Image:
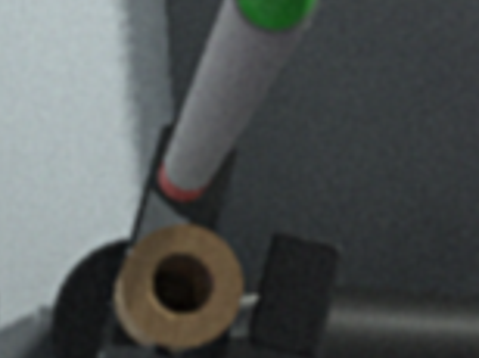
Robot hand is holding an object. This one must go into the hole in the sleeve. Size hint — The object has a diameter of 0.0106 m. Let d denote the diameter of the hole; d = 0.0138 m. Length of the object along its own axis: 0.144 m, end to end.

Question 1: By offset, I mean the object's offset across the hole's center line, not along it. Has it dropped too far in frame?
No
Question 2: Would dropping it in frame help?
Yes
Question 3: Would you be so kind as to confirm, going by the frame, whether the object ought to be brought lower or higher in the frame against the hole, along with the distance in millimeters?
Lower, 24.0 mm
